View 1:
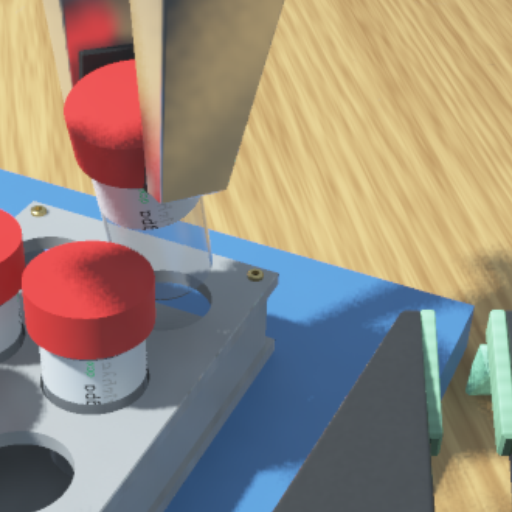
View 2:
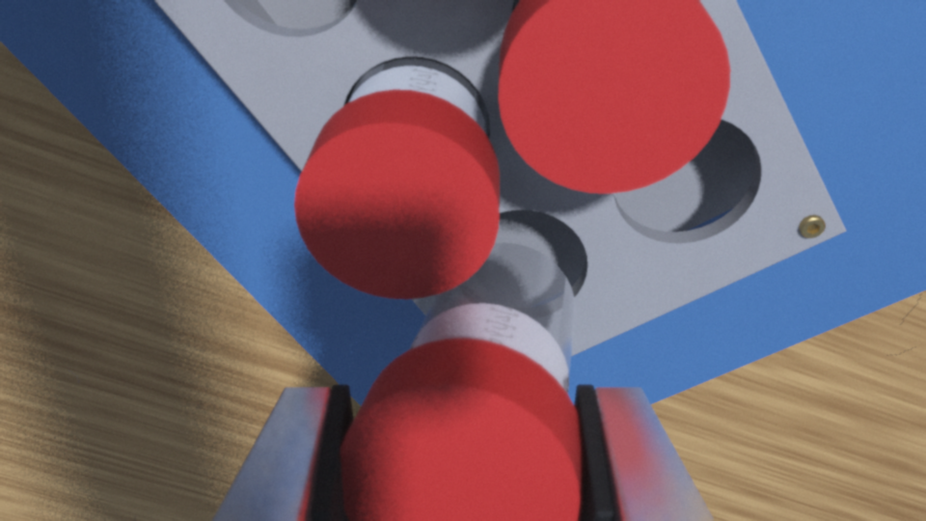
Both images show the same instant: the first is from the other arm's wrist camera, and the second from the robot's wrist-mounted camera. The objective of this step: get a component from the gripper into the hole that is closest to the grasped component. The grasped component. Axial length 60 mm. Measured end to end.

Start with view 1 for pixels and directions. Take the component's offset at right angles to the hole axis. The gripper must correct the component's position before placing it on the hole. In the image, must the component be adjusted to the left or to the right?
To the left
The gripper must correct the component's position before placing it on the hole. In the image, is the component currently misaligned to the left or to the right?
To the right
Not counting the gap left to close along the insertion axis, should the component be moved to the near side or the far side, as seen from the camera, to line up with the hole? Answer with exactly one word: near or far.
far
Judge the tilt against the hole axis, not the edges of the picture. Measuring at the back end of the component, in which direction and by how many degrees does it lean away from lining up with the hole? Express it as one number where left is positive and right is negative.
+7°
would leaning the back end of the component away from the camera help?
yes
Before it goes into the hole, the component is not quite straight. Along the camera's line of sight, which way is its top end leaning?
Toward the camera
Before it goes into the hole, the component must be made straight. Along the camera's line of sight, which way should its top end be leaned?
Away from the camera
